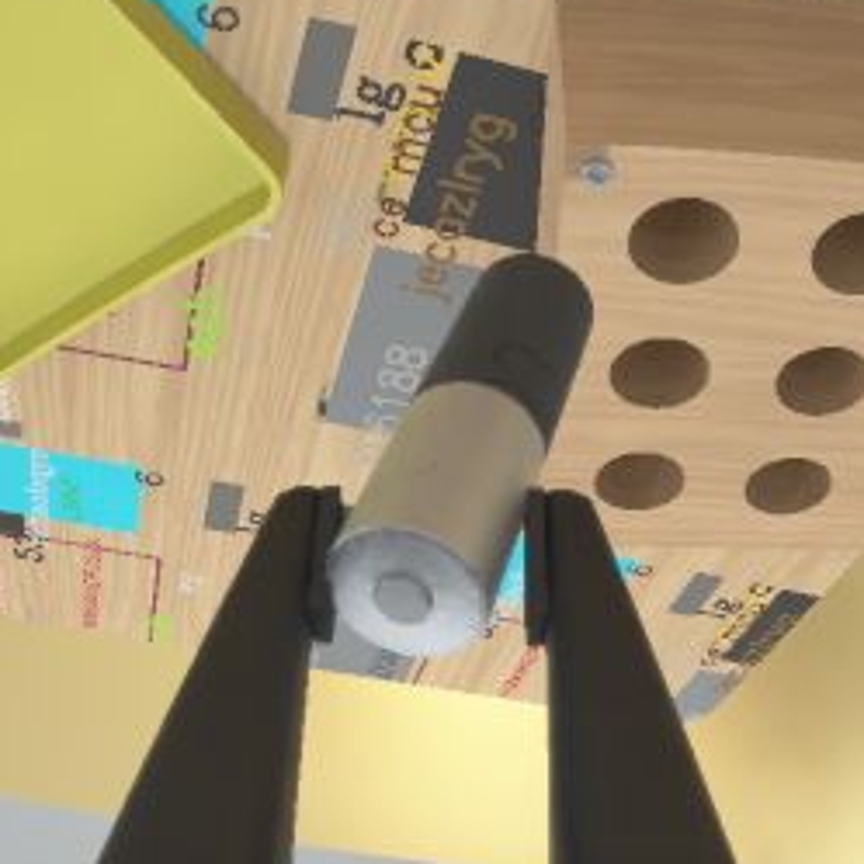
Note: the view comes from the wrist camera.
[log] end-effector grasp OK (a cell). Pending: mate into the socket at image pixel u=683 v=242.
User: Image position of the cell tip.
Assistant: [533, 308]

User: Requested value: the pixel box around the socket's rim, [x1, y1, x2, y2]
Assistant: [627, 197, 739, 284]

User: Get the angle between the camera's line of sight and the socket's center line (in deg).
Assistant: 40 degrees

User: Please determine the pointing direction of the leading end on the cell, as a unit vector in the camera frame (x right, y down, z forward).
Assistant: [0.23, -0.66, 0.72]

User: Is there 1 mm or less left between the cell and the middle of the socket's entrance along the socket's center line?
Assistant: no

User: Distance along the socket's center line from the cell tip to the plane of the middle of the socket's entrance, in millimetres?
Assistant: 33.4 mm

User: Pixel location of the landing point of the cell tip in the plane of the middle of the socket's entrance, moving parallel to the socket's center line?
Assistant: [529, 176]

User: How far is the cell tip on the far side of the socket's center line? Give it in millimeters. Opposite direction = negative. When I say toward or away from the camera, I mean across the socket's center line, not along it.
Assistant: -17.5

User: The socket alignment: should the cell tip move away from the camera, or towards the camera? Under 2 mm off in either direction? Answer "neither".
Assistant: away

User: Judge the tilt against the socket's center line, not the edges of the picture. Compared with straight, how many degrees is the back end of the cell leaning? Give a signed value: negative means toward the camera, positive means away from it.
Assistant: -16°

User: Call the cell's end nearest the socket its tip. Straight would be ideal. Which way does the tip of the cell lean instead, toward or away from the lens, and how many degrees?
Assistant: Away from the lens, 16°

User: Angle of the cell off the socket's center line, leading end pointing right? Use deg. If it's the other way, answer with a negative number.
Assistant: 11

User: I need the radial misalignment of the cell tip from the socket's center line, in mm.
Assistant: 30.6 mm
